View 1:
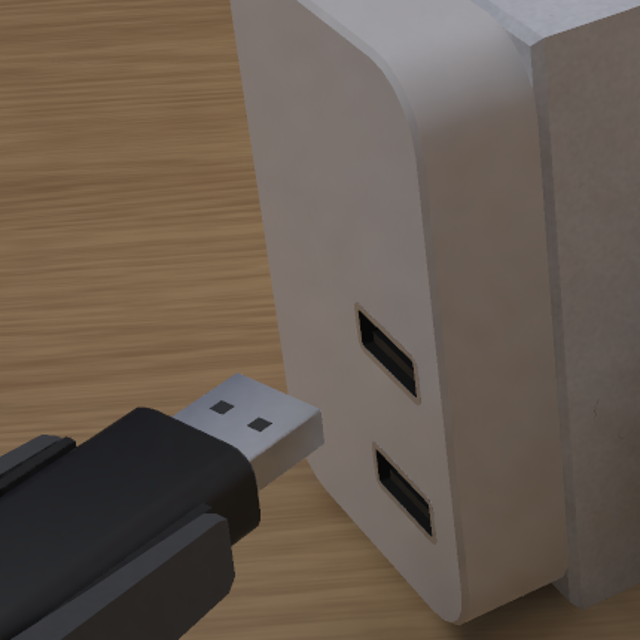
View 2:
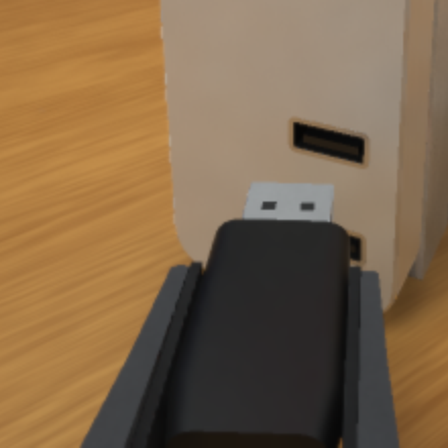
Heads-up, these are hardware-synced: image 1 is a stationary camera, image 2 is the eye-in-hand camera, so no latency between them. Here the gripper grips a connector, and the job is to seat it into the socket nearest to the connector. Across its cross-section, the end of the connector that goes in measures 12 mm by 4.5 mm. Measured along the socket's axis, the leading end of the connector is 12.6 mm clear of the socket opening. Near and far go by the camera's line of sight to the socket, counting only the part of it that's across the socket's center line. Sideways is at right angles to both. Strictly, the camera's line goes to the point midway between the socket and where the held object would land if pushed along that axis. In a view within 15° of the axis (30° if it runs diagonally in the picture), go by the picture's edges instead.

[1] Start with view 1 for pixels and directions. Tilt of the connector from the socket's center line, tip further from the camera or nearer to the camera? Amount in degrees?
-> further, 17.9°
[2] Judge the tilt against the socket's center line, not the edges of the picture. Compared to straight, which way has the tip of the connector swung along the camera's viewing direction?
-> Away from the camera
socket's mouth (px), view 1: [387, 353]
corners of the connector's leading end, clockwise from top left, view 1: [237, 370], [322, 408], [326, 443], [242, 405]
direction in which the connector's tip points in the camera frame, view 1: [0.59, -0.41, 0.69]
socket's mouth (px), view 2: [328, 142]
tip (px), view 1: [281, 406]
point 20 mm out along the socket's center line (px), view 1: [214, 421]
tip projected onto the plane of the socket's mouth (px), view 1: [388, 364]
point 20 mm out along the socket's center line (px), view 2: [268, 217]
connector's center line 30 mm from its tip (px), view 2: [265, 359]
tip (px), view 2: [292, 195]
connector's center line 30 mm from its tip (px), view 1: [62, 561]
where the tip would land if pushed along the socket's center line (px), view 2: [327, 150]
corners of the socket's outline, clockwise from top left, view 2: [293, 121], [364, 138], [363, 164], [293, 147]
